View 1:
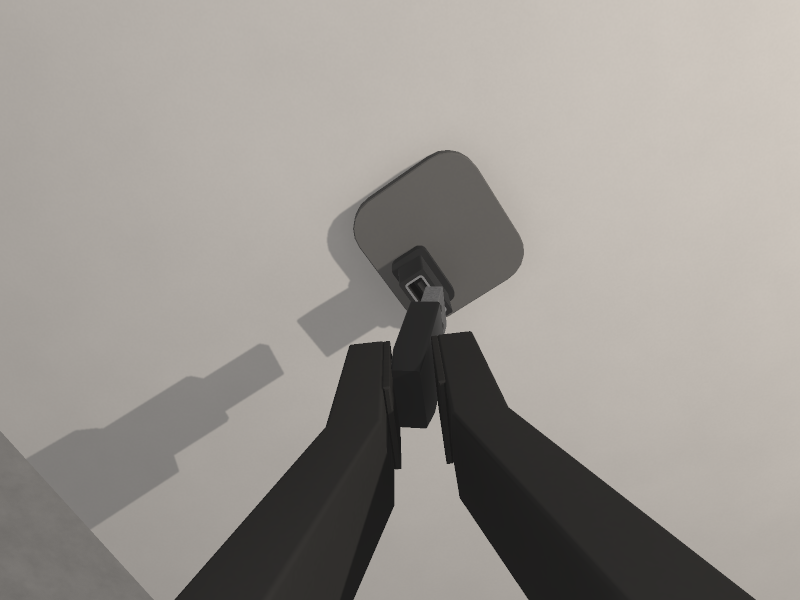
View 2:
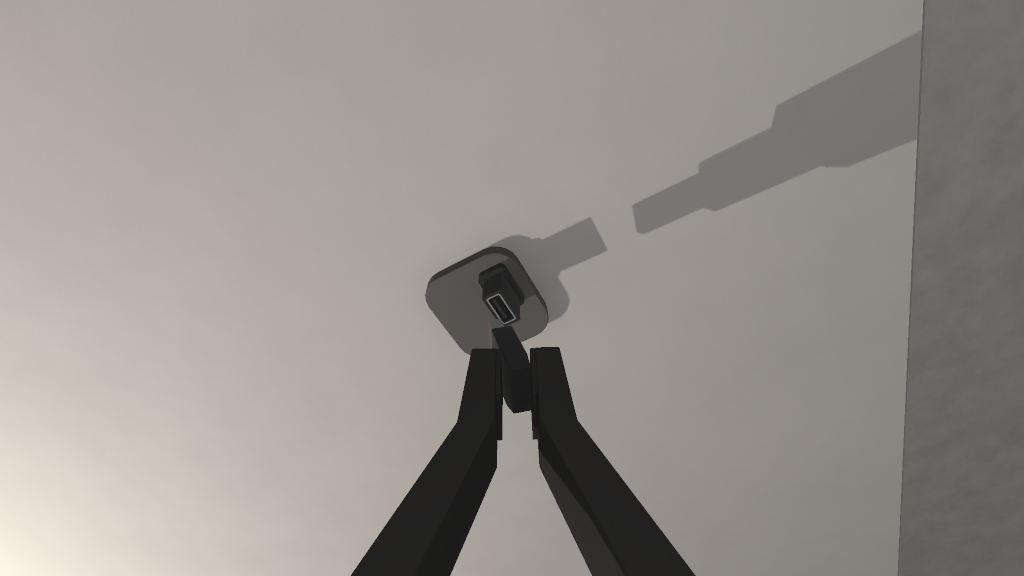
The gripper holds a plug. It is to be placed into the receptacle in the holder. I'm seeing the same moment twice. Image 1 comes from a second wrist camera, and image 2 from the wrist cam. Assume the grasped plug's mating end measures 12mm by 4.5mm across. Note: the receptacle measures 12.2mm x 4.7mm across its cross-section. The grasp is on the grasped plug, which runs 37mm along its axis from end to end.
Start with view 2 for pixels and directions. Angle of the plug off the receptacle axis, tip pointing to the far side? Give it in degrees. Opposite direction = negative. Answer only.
9
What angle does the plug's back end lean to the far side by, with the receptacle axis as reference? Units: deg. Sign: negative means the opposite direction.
-9
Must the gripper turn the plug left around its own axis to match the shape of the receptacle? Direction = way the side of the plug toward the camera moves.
yes
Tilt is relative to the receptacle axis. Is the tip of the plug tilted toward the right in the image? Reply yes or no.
no
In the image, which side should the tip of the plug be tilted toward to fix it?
Right
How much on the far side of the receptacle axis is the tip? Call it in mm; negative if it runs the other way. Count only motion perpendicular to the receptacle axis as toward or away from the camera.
3
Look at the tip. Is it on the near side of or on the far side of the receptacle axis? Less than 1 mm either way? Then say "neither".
far side
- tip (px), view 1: (436, 305)
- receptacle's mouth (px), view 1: (426, 298)
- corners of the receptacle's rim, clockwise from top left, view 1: (407, 285), (421, 276), (444, 310), (430, 318)
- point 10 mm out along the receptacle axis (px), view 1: (428, 312)
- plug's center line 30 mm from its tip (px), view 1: (415, 379)
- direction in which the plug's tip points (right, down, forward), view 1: [0.21, -0.52, 0.83]
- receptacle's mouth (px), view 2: (501, 309)
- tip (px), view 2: (495, 333)
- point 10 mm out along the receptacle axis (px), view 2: (501, 324)
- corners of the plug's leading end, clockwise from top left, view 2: (488, 319), (500, 318), (502, 347), (489, 349)
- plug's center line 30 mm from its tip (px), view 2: (516, 378)
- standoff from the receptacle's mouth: 12 mm
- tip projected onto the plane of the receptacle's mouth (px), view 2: (495, 314)
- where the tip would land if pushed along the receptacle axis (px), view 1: (433, 289)
